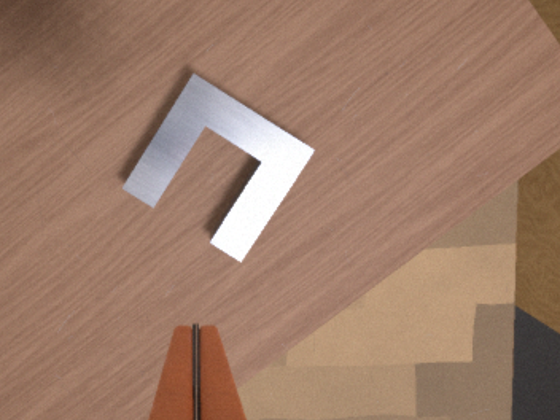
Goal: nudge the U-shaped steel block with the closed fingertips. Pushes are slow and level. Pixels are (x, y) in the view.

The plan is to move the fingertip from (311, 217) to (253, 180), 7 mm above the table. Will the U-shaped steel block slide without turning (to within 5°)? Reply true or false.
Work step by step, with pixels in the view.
In the view, it goes mostly left.
The center of mass is at (222, 159).
The push's line passes through the center of mass.
Pushing left, through the center of mass, slides it with almost no turn.
Answer: true
